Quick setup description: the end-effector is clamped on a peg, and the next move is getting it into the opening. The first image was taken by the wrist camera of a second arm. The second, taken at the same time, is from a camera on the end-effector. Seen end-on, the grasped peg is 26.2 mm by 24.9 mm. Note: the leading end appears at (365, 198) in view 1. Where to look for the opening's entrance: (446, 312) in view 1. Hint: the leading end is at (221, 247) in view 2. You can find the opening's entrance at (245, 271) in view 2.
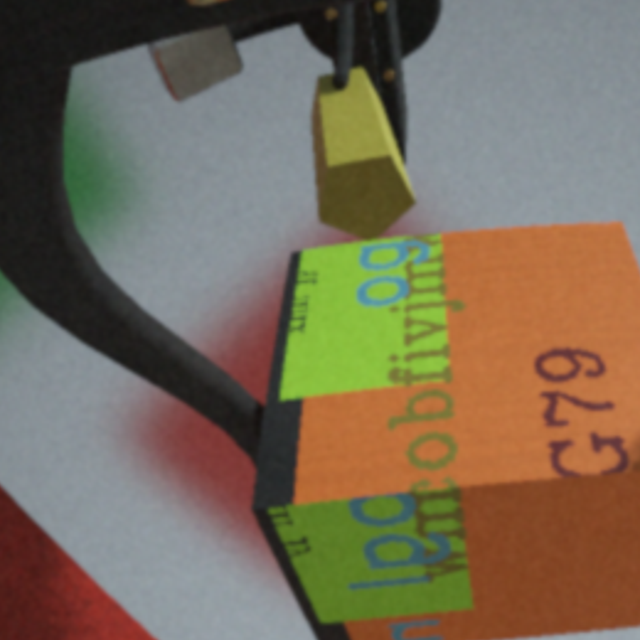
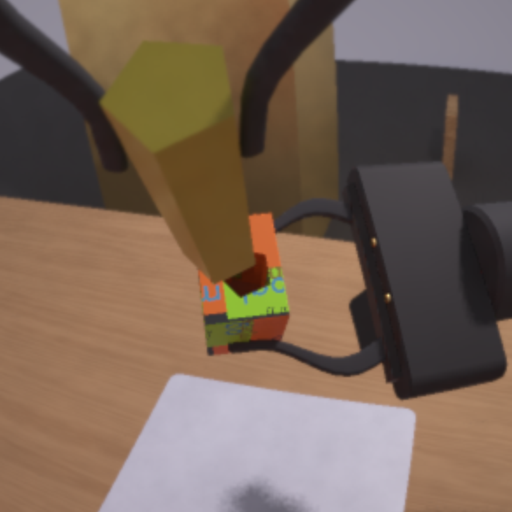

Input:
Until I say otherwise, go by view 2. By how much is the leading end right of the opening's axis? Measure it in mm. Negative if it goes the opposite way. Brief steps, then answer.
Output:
Leading end at (221, 247), opening at (245, 271)
Gap along the axis ≈ 70.8 mm
Pushed straight in, it lands at (221, 313)
Its miss has a component of 21.7 px left
Scale that way ≈ 2.09 px/mm
Offset = 21.7 / 2.09 = 10.4 mm
Final answer: -10.4
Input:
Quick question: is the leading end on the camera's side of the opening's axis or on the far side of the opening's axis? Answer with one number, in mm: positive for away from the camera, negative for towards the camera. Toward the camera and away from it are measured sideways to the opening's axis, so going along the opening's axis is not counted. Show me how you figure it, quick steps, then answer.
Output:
View 2: leading end at (221, 247), opening at (245, 271)
View 1: leading end at (365, 198), opening at (446, 312)
Let g be the gap along the axis, d the offset away from view 2's camera, and s the offset to the right in view 2
s ≈ -10.4 mm
In view 2 it looks 7.8 mm out along the axis: 0.4 g + 0.92 d + 0.04 s = 7.8
In view 1 it looks 32.6 mm out along the axis: 0.62 g + 0.16 d + 0.77 s = 32.6
Solving: g = 71.2 mm, d = -22.0 mm
Final answer: -22.0
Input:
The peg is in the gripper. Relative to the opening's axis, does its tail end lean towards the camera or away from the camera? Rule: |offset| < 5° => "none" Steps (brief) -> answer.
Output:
Leading end at (221, 247)
50 mm back along its center line: (203, 193)
If it were straight, that would be at (219, 168)
The difference has a component of 23.7 px towards the camera
At about 3.07 px/mm, that's 23.7 / 3.07 = 7.7 mm
Its tail end leans asin(7.7 / 50) = 9° that way, so its leading end points away from the camera
Final answer: towards
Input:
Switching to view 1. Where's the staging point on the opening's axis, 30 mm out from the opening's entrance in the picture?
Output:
(441, 226)
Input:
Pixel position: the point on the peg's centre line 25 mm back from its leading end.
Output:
(358, 166)
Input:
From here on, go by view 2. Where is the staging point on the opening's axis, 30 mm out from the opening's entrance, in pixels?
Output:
(247, 244)
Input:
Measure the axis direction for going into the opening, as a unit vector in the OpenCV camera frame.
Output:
[0.04, 0.45, 0.89]
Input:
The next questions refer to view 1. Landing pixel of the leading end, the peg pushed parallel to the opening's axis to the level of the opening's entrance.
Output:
(352, 378)
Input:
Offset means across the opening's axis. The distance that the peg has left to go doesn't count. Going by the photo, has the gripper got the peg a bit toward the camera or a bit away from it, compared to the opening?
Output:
A bit away from the camera, 16.4 mm.
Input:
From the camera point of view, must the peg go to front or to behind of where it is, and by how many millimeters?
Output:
To front, 16.4 mm
